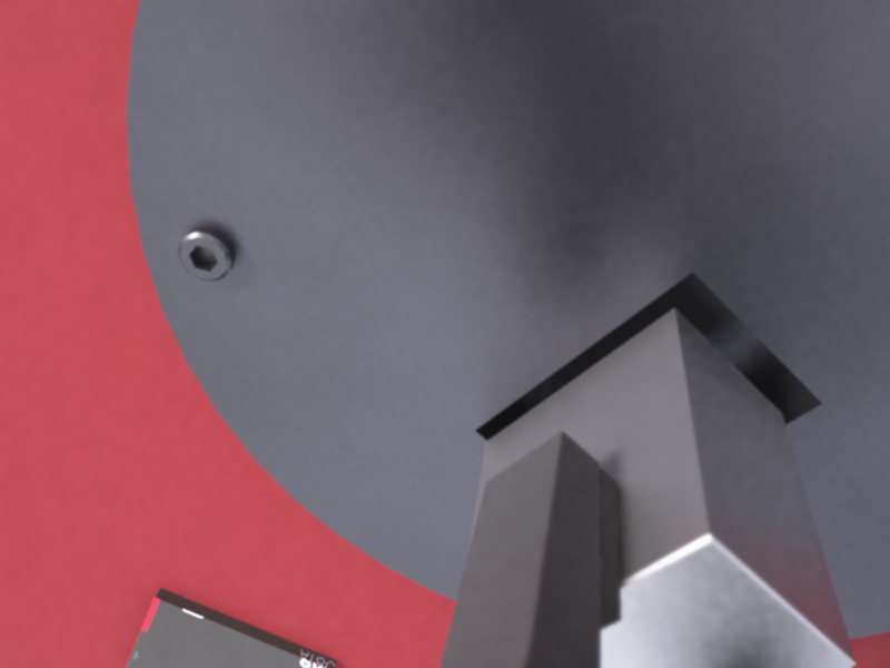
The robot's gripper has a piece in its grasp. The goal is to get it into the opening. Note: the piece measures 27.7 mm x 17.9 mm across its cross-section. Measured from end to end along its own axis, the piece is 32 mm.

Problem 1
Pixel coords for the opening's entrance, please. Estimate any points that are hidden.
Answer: (640, 417)
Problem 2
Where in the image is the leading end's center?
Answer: (627, 426)
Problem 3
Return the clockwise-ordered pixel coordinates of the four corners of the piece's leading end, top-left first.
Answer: (485, 440), (674, 306), (781, 411), (588, 526)
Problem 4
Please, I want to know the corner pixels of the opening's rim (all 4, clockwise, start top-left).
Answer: (474, 430), (692, 272), (822, 403), (598, 534)
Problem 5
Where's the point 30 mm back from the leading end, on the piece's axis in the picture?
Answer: (639, 653)
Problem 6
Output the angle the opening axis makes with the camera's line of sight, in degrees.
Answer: 39°
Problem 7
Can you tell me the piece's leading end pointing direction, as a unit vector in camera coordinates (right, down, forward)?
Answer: [0.14, -0.54, 0.83]
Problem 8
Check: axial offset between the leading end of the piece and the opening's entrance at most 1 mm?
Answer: yes
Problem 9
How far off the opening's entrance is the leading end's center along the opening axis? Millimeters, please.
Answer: 0.2 mm
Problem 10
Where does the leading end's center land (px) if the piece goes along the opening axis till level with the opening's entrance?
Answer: (627, 426)
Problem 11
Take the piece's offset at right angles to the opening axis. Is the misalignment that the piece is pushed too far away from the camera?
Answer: Yes
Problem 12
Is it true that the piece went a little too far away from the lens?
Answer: Yes
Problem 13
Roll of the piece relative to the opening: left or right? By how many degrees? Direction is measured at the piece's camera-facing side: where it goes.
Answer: 0°
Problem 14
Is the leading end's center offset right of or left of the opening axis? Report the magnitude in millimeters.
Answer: left, 1.5 mm
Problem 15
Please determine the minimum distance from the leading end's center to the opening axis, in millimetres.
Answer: 1.9 mm
